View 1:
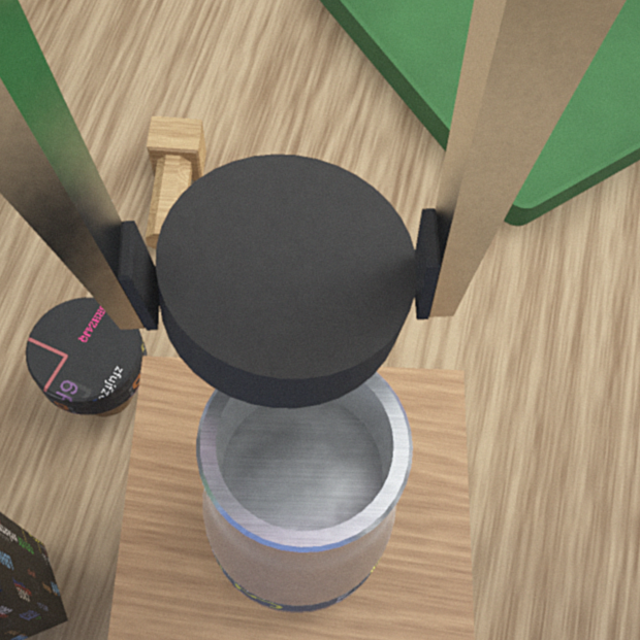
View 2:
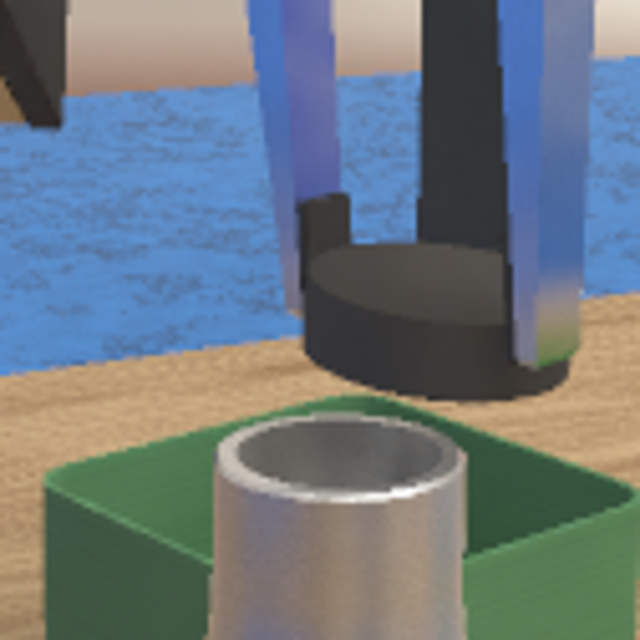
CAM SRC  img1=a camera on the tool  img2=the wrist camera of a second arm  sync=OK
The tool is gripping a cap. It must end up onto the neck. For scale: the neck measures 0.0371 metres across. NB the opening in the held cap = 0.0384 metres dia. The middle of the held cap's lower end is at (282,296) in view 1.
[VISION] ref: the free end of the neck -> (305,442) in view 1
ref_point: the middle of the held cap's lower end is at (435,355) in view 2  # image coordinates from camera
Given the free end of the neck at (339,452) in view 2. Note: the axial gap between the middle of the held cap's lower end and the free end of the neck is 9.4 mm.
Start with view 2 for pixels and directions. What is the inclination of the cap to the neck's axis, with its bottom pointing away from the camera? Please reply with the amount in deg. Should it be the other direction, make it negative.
2
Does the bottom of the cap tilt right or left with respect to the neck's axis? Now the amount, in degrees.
5° left
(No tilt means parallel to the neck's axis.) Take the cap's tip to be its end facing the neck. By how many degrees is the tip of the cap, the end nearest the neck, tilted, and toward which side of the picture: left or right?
5° to the left
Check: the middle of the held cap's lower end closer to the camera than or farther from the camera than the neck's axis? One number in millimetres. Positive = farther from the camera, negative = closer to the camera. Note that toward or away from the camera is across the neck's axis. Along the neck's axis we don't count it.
18.6
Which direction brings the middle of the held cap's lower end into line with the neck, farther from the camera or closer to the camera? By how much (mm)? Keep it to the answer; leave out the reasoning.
18.6 mm closer
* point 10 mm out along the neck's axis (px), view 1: (306,423)
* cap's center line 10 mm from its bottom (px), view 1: (287,265)
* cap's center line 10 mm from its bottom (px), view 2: (442,293)
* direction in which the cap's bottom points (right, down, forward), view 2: [-0.11, 0.96, 0.26]
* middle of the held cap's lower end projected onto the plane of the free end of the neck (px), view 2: (434,414)
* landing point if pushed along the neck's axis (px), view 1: (282,320)
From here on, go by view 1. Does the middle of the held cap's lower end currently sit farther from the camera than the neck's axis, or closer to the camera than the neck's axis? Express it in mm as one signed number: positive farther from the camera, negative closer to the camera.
22.8
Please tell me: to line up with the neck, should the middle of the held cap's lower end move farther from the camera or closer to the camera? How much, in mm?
22.8 mm closer
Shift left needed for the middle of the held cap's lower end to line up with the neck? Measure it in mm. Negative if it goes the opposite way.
-4.8
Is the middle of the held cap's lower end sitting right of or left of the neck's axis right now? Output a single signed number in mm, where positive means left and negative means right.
4.8
